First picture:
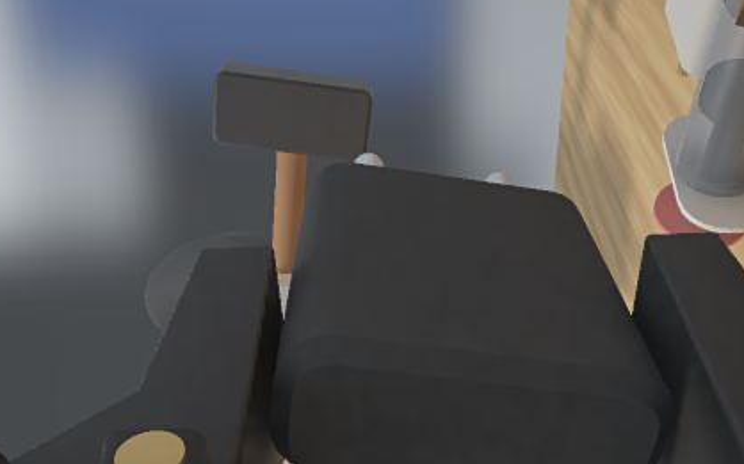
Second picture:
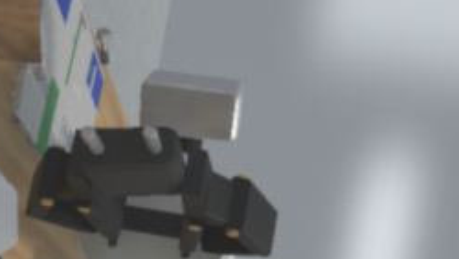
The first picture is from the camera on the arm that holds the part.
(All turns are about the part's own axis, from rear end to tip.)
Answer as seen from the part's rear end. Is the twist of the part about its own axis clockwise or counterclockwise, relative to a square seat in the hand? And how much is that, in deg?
Clockwise, 10°
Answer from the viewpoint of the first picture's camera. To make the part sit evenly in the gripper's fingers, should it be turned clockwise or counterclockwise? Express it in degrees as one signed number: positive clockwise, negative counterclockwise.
-10
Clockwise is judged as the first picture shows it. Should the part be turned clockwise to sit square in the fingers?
No
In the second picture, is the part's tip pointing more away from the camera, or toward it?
Toward
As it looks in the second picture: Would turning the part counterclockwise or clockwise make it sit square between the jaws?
Clockwise
